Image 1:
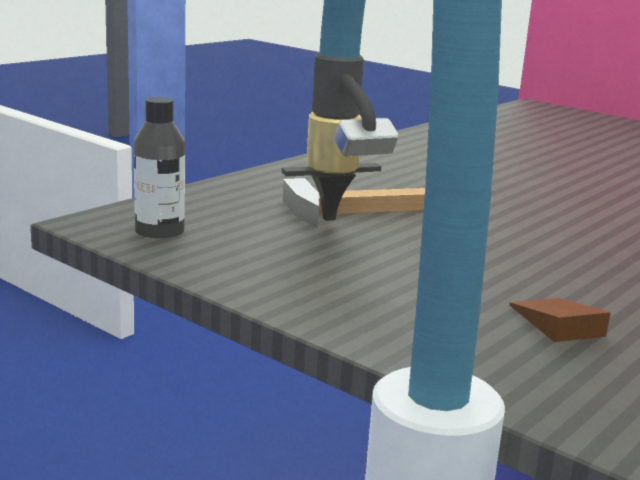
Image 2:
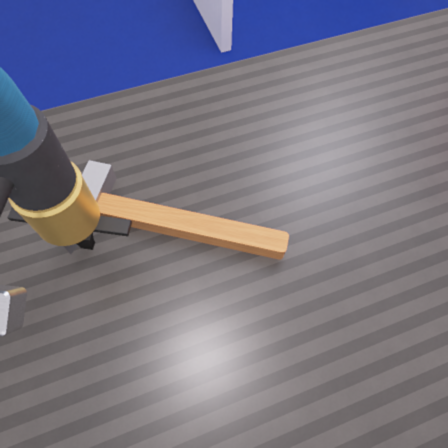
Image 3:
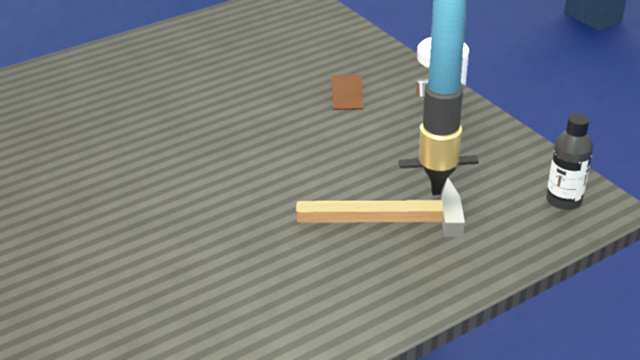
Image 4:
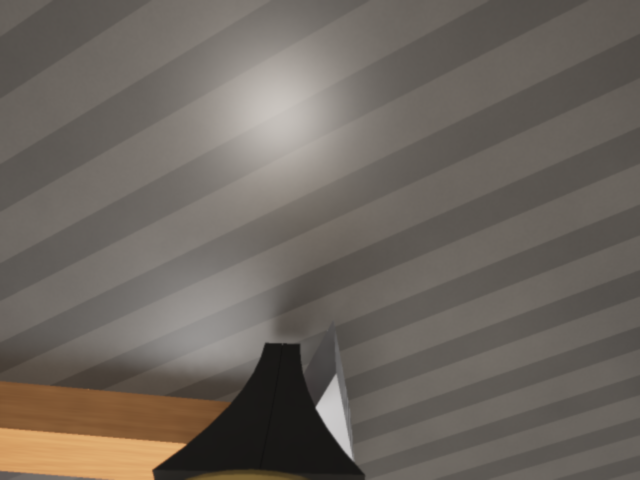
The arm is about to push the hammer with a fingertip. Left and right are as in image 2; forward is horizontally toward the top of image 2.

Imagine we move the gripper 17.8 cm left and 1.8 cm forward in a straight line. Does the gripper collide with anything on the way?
Yes.
